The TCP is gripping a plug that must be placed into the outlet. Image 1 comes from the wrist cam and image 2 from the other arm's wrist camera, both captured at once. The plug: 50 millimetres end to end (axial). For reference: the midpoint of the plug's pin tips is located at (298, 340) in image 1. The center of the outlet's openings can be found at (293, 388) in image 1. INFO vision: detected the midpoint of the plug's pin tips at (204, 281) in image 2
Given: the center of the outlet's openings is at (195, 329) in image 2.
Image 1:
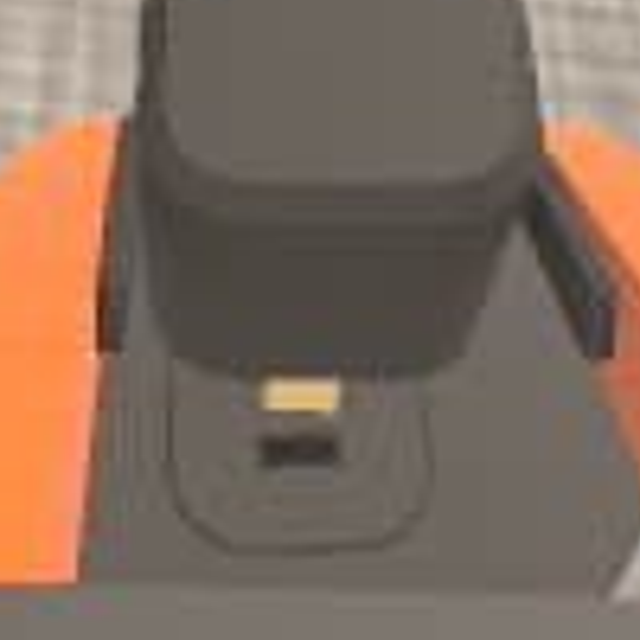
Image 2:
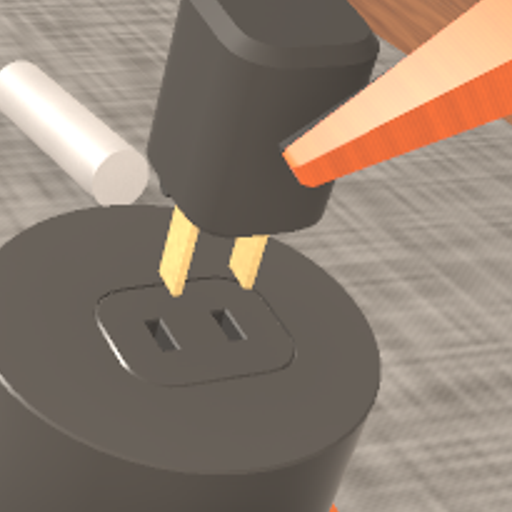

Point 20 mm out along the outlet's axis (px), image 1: (304, 307)
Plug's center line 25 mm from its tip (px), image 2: (241, 153)
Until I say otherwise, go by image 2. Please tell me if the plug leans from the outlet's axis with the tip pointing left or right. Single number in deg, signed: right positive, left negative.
0
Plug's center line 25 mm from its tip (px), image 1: (314, 221)
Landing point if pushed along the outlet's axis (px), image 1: (292, 380)
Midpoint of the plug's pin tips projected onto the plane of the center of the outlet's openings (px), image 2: (191, 330)
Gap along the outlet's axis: 10.5 mm
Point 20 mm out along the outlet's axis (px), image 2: (222, 234)
